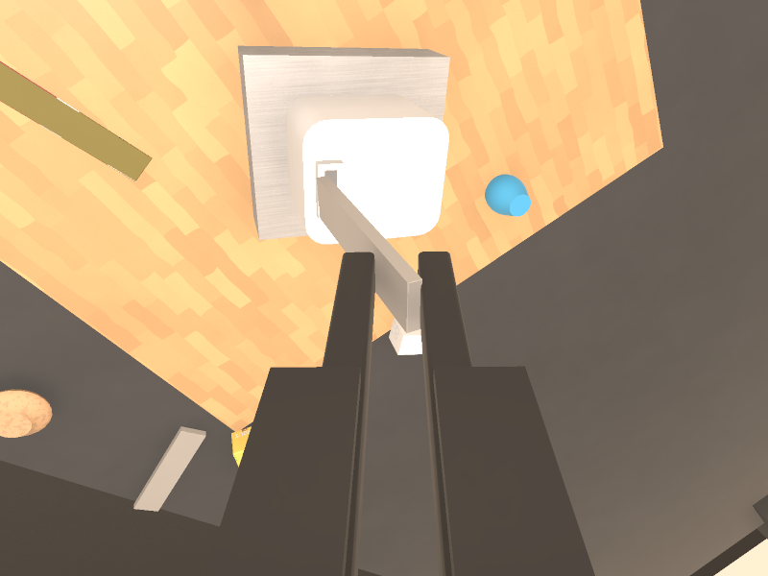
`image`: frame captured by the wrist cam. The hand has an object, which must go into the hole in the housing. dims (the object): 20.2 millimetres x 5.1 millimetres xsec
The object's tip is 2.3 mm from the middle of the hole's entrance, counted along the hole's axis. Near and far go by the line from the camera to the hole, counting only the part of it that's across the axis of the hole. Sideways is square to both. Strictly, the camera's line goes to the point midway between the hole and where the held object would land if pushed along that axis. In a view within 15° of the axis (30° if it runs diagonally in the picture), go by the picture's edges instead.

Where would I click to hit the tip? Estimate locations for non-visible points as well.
[323, 197]

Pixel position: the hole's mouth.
[331, 192]

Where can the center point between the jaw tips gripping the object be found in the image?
[396, 269]

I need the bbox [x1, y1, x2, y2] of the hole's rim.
[325, 171, 337, 213]

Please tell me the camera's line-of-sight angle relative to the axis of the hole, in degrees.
25°

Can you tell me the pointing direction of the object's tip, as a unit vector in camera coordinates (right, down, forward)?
[-0.40, -0.52, 0.76]

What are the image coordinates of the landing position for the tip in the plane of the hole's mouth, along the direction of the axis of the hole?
[322, 195]

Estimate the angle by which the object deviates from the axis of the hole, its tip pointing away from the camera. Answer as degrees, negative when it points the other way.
-3

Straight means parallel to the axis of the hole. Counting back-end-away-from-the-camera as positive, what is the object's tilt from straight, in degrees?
3 degrees

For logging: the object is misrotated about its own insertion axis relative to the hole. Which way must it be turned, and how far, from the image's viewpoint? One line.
clockwise 4 degrees

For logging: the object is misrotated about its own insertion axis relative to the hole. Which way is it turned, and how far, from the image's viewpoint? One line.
counterclockwise 4 degrees

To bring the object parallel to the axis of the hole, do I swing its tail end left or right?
Left

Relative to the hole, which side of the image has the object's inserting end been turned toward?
Left

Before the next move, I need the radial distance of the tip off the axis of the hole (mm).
4.4 mm
